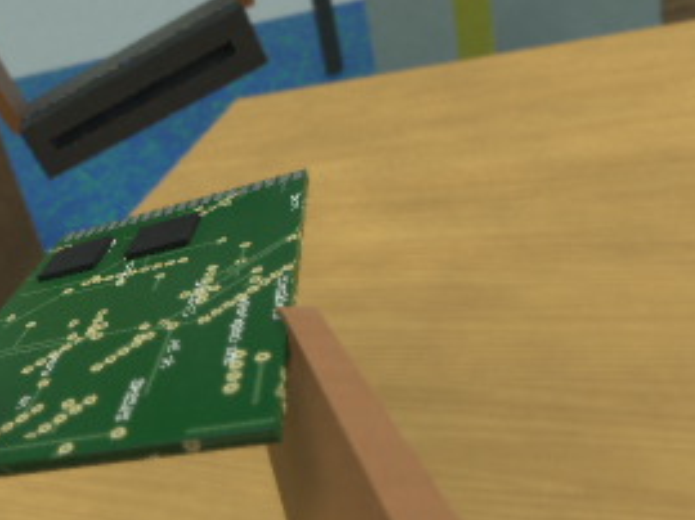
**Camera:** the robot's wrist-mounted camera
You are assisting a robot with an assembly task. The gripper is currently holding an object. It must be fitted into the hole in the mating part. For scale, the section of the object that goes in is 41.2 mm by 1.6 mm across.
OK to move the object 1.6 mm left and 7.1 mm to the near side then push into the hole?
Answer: Not yet. Tilt the object's back end 16° right and 6° to the far side, pivoting on its leading end. Roll it 7° counterclockwise, as seen from its back end. Then make that move, and guide it straight in.
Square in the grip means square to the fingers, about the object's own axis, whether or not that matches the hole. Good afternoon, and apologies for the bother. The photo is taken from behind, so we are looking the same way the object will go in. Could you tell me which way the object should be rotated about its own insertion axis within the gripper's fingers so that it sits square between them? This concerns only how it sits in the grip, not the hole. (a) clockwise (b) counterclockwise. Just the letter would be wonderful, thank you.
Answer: a
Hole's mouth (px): (141, 97)
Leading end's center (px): (177, 208)
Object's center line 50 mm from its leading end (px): (80, 390)
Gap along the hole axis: 43.0 mm
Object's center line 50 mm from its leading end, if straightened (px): (232, 414)
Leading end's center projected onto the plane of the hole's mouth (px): (156, 127)
